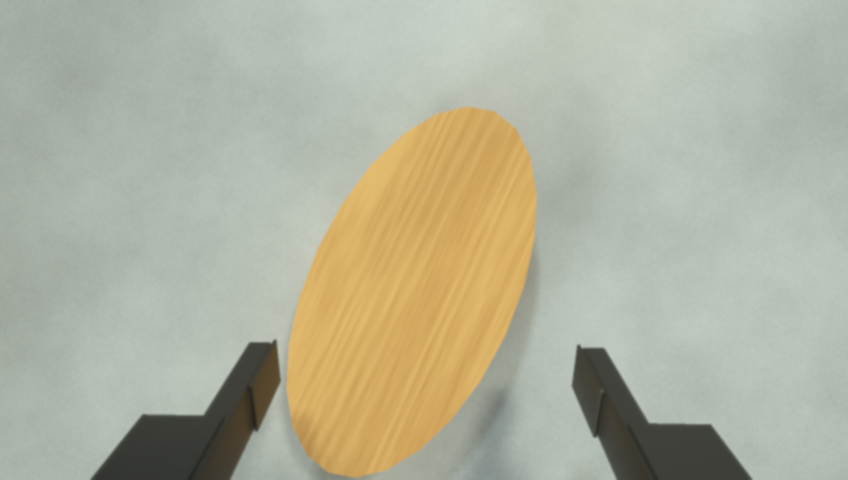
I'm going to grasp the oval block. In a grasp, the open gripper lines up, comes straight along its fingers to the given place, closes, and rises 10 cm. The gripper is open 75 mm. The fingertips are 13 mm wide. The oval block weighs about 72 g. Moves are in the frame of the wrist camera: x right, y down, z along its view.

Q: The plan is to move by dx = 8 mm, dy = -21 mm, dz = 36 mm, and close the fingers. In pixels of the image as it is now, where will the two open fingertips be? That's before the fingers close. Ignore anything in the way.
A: (334, 268) and (565, 272)

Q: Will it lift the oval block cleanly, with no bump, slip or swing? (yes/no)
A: no

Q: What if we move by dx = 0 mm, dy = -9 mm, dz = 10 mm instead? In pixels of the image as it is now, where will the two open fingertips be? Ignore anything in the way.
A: (289, 320) and (563, 325)

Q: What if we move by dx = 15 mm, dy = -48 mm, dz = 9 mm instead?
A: (345, 176) and (621, 180)

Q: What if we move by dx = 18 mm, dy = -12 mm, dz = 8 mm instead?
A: (354, 308) and (632, 313)

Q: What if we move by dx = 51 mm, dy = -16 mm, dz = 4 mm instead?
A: (479, 297) and (767, 302)

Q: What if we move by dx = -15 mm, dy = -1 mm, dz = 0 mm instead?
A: (221, 355) and (516, 360)
